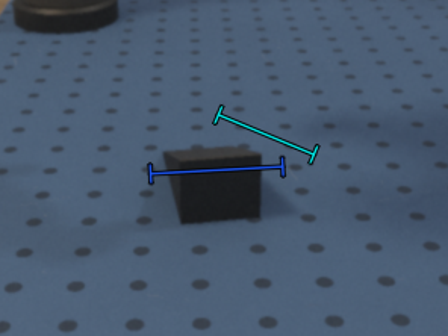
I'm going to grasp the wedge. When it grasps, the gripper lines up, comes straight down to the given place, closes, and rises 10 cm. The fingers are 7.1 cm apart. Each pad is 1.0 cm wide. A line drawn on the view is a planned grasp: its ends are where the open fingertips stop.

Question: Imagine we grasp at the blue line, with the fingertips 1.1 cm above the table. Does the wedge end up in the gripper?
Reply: Yes
